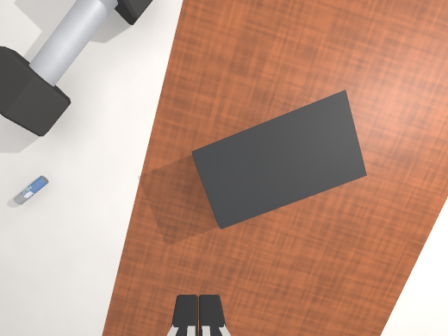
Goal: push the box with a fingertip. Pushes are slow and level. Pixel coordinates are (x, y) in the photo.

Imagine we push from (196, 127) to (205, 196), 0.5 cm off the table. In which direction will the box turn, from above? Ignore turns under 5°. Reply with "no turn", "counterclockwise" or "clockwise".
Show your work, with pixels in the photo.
In the photo, it goes mostly down.
The center of mass is at (271, 165). Projected to the push's height, it's at (266, 167).
The push's line passes left of the center of mass.
Pushing down, left of the center of mass, turns it counterclockwise.
Answer: counterclockwise
